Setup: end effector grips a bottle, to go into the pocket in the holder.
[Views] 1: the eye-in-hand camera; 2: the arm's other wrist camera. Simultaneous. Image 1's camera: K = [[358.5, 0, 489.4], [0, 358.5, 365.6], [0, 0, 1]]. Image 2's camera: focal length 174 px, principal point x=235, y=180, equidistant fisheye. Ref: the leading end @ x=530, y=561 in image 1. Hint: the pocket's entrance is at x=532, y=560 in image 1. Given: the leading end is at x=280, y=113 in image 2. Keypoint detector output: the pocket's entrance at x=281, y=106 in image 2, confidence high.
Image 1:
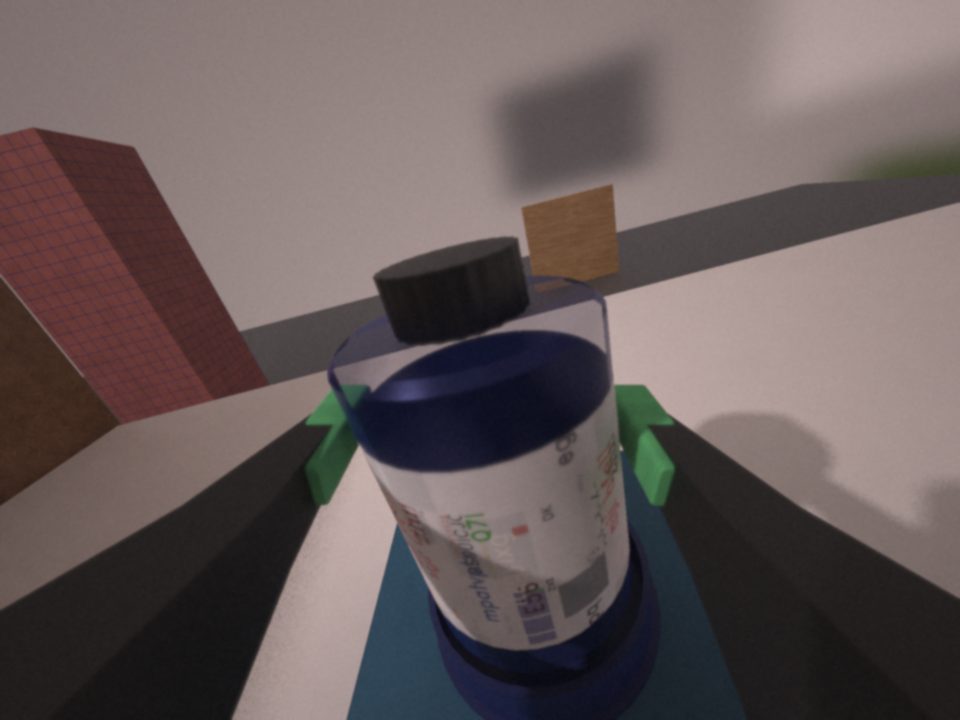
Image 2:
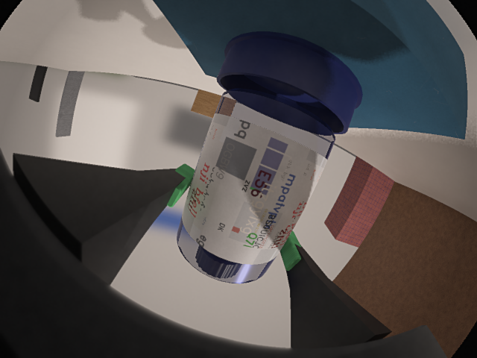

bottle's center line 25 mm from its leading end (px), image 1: x=513, y=501
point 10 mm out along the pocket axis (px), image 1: x=526, y=538
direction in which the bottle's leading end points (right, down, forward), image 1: [0.23, 0.87, 0.43]
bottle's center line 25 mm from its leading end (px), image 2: x=260, y=161
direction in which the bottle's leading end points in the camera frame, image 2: [0.35, -0.90, -0.26]
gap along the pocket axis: 4.3 mm
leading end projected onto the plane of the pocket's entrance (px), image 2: x=283, y=105
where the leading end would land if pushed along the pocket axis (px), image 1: x=533, y=571
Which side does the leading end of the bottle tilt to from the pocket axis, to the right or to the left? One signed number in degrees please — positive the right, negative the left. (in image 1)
0
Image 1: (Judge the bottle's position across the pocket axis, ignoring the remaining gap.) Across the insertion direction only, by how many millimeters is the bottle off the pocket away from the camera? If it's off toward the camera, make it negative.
-3.5 mm
